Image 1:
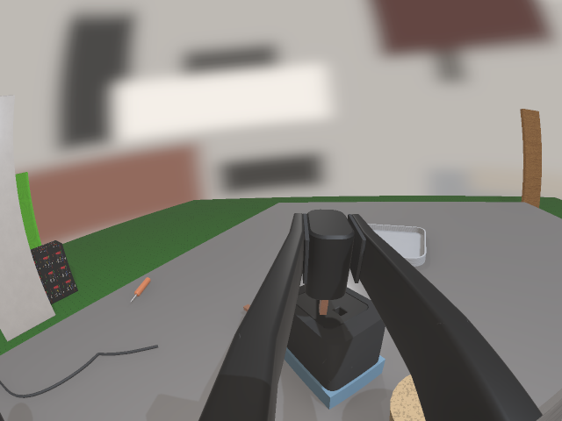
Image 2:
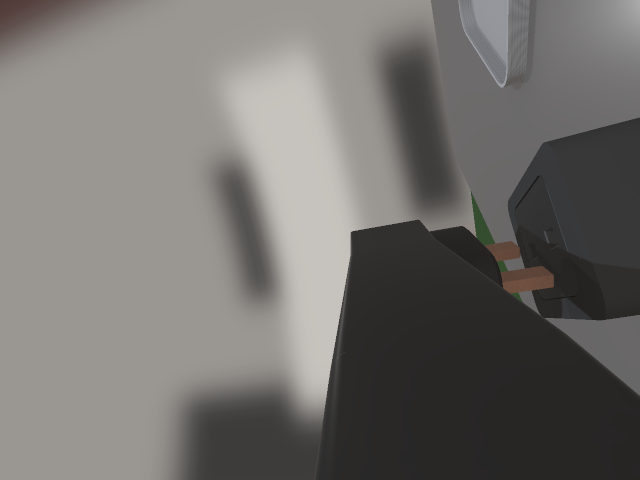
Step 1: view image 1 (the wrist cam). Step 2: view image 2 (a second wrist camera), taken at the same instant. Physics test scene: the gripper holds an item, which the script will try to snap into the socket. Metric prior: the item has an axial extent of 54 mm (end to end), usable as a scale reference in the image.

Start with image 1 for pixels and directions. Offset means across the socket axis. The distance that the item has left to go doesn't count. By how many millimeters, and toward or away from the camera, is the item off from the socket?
0.9 mm toward the camera.
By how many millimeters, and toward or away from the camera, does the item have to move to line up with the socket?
0.9 mm away from the camera.
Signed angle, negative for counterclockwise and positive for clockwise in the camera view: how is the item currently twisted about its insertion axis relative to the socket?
32°
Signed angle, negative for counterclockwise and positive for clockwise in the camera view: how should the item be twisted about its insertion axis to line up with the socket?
-32°
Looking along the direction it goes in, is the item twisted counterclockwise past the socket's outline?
No.
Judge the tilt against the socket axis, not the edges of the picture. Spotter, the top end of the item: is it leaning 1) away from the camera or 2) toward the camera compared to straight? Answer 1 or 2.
2
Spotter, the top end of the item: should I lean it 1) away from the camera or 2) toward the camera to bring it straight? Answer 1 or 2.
1
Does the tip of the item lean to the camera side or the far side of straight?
It leans to the far side, by 6°.
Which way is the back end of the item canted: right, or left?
It's canted right.
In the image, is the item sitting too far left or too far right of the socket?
Left
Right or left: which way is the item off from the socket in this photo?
It's off to the left.
